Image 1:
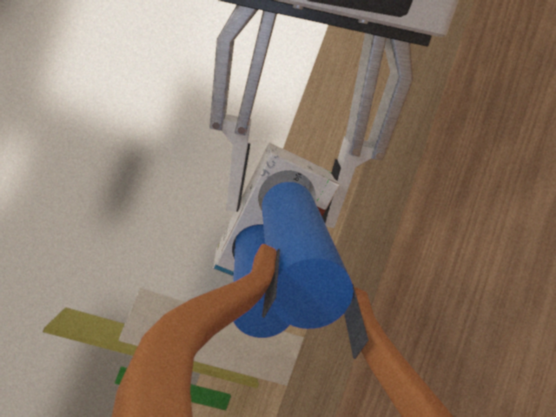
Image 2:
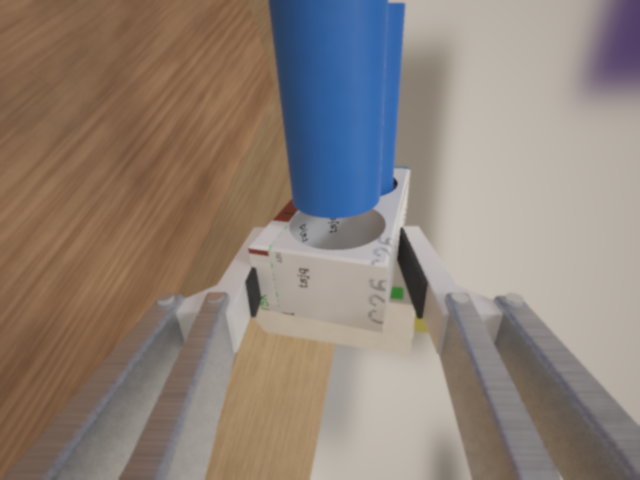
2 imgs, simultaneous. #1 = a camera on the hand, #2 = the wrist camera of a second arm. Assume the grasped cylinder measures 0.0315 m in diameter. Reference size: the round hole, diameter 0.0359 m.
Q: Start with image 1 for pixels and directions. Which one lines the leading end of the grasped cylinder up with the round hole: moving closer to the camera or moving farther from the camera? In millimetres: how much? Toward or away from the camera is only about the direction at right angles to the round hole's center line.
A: Closer, 2.0 mm
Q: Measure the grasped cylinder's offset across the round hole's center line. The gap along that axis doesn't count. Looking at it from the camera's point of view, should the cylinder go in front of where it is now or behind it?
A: front
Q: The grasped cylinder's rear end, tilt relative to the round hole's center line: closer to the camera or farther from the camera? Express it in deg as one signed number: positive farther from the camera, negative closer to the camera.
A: 0
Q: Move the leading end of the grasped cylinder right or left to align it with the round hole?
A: Right
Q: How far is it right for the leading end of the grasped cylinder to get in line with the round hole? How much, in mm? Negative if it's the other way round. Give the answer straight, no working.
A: 0.8
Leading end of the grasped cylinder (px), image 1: [288, 206]
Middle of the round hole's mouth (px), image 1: [287, 198]
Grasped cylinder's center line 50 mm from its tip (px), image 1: [298, 244]
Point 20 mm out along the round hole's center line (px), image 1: [290, 210]
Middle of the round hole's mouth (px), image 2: [337, 223]
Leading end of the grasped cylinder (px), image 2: [335, 197]
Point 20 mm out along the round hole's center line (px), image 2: [335, 171]
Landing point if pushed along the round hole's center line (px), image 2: [336, 220]
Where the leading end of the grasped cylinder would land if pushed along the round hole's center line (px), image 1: [286, 201]
